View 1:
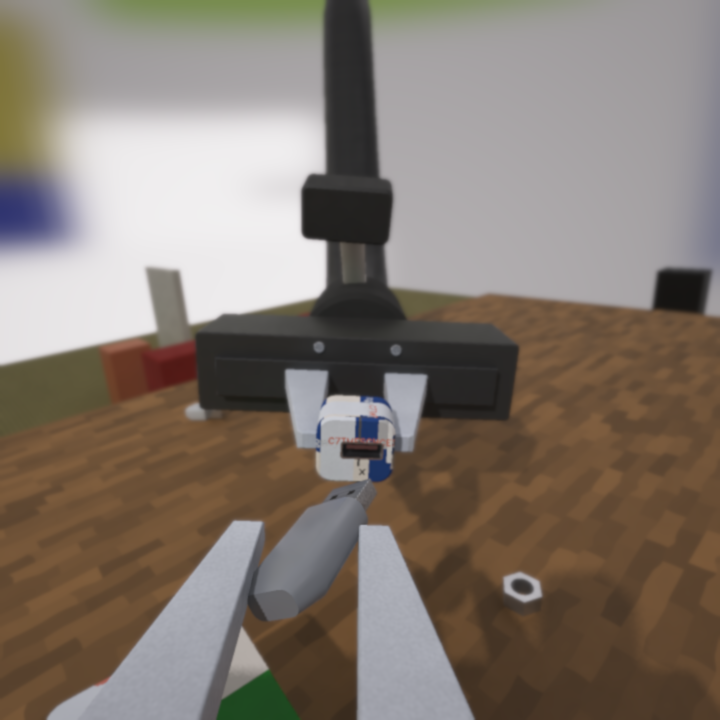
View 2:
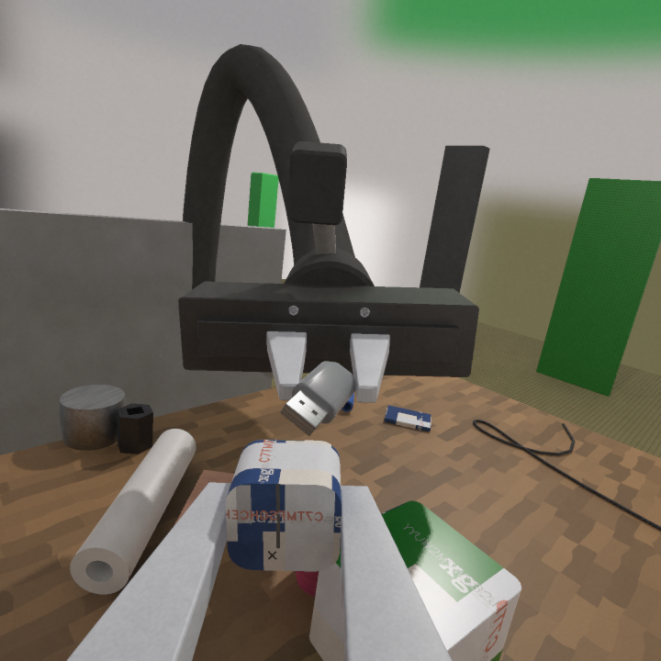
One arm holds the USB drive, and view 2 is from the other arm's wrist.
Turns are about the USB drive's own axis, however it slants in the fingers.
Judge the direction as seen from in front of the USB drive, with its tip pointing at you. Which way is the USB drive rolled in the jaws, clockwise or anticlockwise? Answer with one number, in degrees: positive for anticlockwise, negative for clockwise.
-30
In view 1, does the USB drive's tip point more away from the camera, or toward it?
Away
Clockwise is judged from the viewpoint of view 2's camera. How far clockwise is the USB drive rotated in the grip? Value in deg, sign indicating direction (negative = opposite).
+30
